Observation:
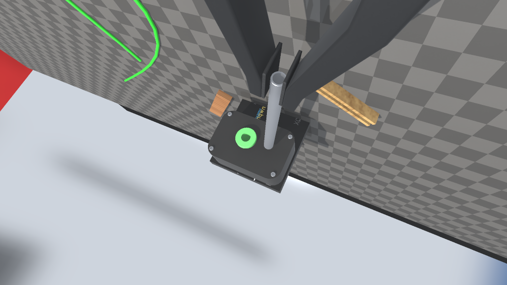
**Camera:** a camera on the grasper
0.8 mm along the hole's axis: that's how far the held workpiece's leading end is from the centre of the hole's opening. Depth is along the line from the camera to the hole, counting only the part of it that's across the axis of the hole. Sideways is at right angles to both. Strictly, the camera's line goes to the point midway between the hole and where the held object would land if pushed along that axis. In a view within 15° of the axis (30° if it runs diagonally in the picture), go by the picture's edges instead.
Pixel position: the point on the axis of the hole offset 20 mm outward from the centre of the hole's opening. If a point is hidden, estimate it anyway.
(241, 128)
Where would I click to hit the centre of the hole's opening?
(245, 137)
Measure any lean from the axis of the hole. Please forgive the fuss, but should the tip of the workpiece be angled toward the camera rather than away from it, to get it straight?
Yes
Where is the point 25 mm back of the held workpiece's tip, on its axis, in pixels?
(269, 136)
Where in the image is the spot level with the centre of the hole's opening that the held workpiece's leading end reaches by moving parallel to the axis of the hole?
(268, 145)
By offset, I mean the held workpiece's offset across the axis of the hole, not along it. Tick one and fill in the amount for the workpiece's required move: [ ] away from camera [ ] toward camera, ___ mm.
Away from camera, 15 mm
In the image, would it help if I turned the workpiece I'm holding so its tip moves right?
Yes
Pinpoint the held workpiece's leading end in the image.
(268, 144)
